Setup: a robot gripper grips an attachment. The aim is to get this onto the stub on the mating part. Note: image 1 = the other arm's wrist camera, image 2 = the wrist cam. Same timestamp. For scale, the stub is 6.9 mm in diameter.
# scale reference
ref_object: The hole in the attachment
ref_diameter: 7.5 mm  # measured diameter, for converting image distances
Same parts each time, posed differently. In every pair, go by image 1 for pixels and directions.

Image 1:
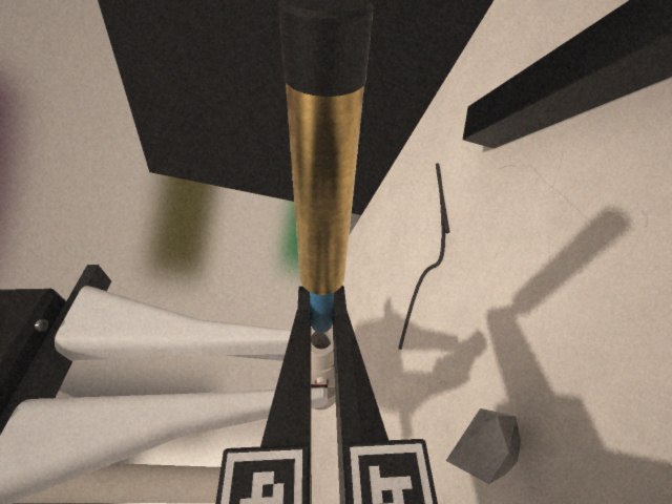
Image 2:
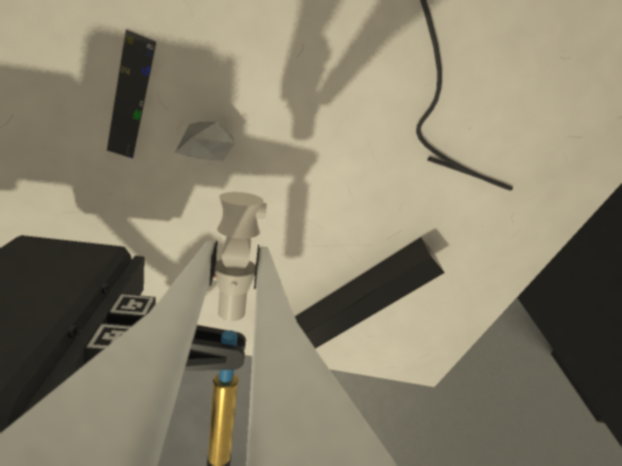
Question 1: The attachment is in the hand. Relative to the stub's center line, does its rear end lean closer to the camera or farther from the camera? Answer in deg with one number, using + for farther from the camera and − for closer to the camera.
0
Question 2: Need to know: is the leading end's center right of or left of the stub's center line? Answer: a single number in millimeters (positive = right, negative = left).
0
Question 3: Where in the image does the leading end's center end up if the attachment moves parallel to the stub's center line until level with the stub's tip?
(321, 325)
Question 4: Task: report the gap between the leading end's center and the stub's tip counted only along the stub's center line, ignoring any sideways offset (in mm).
10

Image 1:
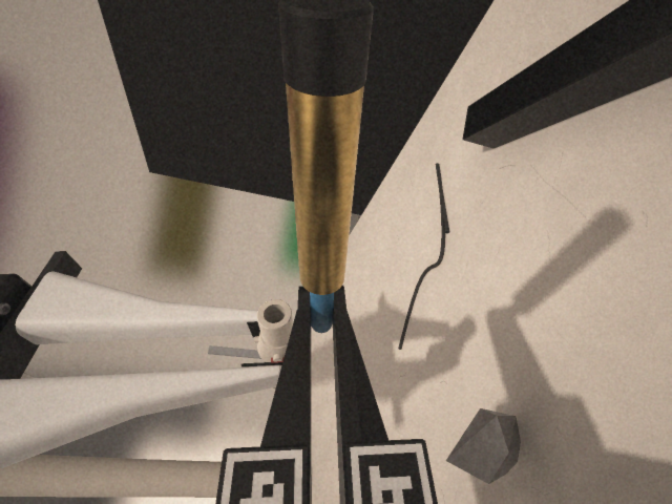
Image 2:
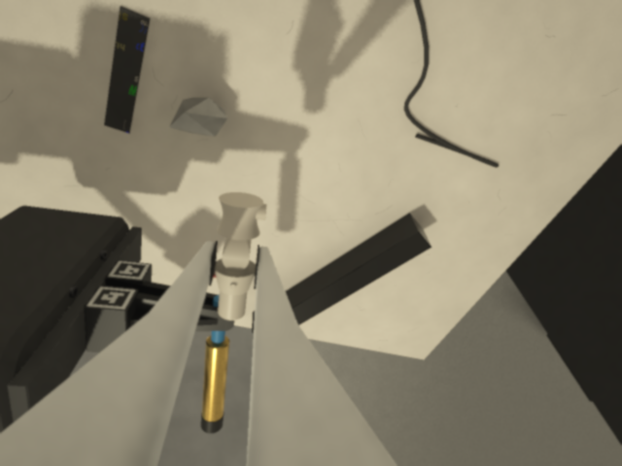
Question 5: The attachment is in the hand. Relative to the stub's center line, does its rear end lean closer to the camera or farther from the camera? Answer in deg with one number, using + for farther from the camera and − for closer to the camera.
0
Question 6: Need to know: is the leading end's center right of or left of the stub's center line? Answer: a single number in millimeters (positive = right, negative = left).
-15
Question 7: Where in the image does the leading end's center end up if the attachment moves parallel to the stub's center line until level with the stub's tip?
(273, 309)
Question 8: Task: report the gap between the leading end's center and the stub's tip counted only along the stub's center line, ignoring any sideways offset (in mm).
3
